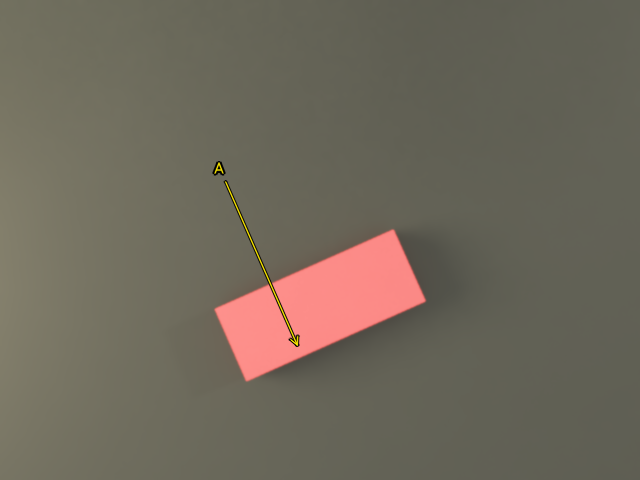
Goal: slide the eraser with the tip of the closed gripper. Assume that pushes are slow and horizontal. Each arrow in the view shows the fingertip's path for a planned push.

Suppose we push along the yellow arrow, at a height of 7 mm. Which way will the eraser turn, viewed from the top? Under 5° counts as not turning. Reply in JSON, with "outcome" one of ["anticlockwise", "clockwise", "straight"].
{"outcome": "anticlockwise"}

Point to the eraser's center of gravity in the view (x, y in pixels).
(320, 304)
